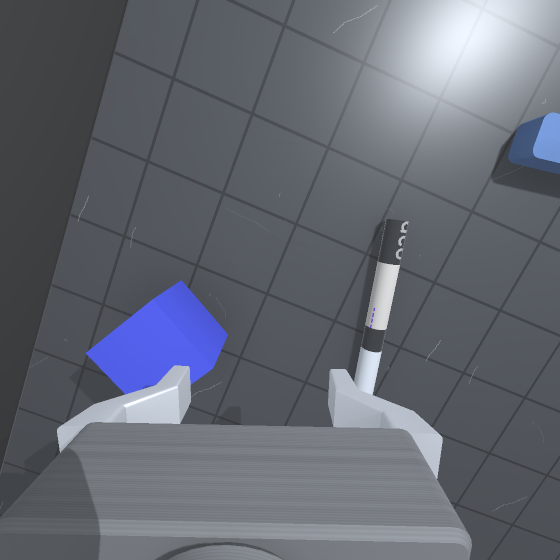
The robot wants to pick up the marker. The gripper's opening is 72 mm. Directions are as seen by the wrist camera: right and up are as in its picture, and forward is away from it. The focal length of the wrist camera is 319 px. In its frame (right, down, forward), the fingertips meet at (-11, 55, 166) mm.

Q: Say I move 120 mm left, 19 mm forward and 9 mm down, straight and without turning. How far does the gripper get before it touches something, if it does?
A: All the way

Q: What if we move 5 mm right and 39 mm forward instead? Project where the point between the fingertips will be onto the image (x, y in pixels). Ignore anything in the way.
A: (271, 366)

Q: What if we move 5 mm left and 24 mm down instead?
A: (249, 431)

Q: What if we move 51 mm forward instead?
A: (264, 361)

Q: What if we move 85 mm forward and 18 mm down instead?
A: (266, 373)

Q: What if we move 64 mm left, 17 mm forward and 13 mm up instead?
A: (149, 354)

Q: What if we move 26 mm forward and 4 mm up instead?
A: (262, 365)

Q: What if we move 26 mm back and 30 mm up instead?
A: (255, 337)

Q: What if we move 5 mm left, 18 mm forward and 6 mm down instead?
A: (253, 386)
